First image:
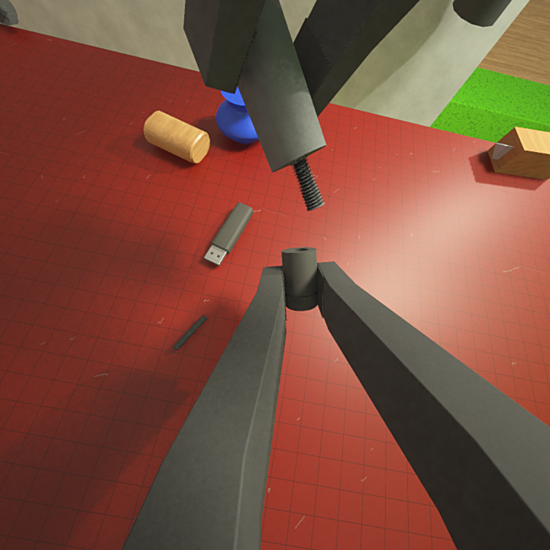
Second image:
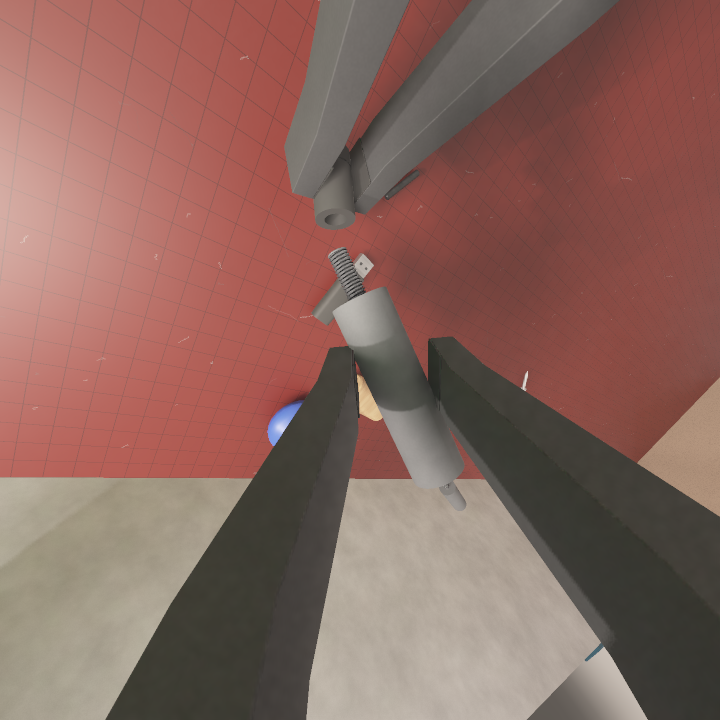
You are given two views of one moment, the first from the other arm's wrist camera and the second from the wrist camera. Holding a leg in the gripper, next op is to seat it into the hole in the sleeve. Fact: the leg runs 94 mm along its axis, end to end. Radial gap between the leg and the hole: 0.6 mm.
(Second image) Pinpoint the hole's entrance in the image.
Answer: (335, 219)
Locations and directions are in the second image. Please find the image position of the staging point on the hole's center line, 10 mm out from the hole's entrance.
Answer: (337, 243)
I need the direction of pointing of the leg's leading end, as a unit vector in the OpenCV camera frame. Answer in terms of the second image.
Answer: [-0.42, -0.90, -0.07]
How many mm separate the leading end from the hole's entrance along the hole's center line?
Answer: 18.8 mm
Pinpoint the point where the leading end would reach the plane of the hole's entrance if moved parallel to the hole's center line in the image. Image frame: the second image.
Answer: (332, 203)
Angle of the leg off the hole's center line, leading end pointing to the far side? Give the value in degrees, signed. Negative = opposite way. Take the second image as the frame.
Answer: -6
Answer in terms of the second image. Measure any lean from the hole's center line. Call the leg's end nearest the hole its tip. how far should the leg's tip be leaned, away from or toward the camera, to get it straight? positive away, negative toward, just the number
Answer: +6°
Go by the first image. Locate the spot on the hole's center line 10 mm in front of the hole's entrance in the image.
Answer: (297, 228)
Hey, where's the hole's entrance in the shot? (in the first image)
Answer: (298, 249)
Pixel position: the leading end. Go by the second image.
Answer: (336, 252)
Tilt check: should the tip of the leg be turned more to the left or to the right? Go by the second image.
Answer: right
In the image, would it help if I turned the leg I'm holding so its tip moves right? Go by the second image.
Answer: Yes
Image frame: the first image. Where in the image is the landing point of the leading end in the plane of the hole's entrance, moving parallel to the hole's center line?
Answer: (317, 251)
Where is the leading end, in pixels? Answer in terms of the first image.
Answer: (315, 207)
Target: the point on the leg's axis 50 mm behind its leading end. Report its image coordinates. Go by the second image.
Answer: (392, 372)
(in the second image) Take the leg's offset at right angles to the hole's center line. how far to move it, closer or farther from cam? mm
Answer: farther, 11.8 mm
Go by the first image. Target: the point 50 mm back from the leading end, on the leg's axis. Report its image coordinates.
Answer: (265, 68)
